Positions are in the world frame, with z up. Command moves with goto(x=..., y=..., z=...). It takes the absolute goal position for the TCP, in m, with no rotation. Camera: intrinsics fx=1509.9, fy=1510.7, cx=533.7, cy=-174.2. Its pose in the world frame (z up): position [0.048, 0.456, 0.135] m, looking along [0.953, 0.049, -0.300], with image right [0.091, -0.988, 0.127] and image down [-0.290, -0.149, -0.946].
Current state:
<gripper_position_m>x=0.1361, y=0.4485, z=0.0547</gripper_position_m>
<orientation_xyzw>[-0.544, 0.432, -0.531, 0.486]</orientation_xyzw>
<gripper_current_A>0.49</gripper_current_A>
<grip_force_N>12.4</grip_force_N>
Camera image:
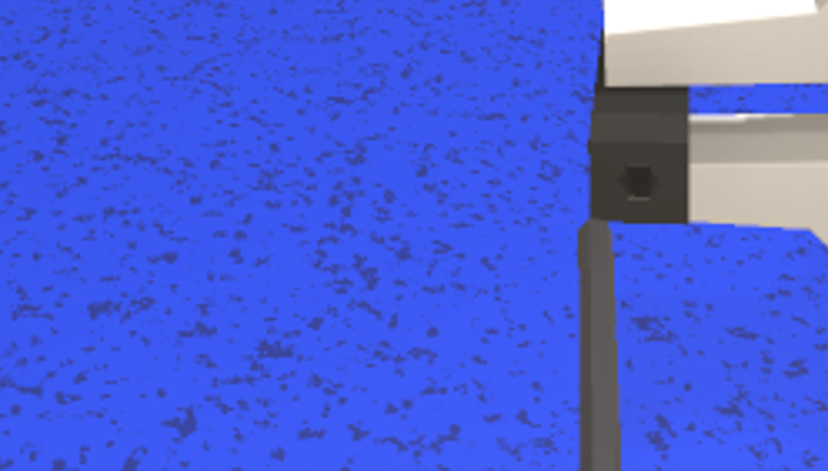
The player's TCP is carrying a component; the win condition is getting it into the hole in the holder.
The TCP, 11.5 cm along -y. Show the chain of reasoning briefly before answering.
Now at x=0.1361, y=0.4485, z=0.0547
Move by x=0.0000, y=-0.1150, z=0.0000
x: 0.1361 + 0.0000 = 0.1361
y: 0.4485 - 0.1150 = 0.3335
z: 0.0547 + 0.0000 = 0.0547
=> goto(x=0.1361, y=0.3335, z=0.0547)
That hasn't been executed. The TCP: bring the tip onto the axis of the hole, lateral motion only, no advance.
goto(x=0.1359, y=0.4451, z=0.0590)
